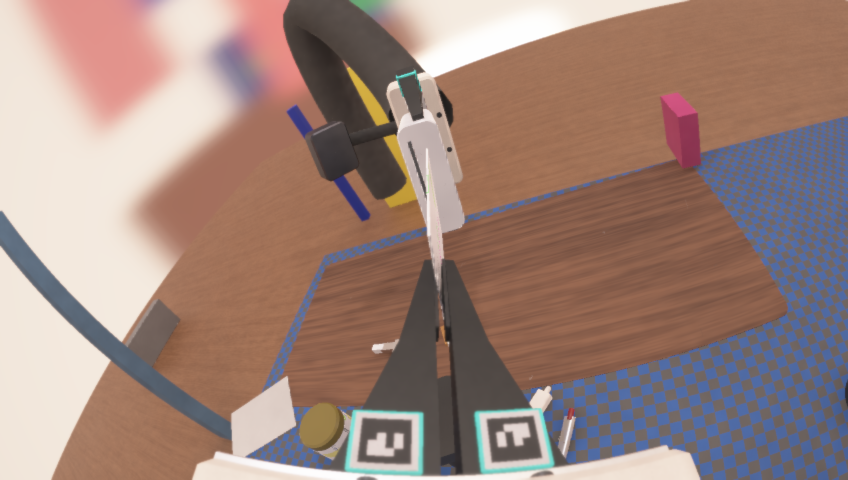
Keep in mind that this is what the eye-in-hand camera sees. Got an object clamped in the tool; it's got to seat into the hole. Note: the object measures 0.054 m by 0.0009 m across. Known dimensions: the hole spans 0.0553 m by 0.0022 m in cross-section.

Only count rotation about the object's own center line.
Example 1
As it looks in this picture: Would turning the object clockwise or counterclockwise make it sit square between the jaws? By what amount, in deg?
11° clockwise
